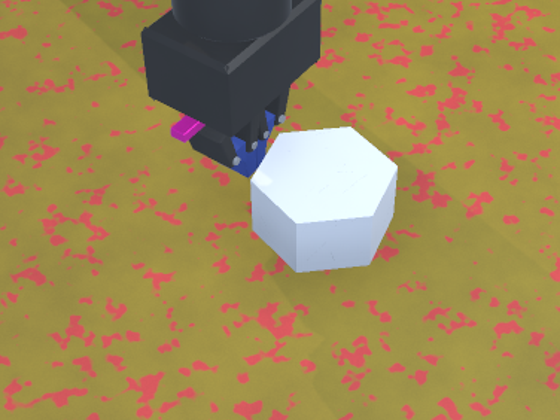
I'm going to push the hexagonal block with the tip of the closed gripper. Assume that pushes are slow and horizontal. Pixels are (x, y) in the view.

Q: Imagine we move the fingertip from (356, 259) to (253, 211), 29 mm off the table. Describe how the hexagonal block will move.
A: It slides, and turns clockwise by about 35° (seen from above).
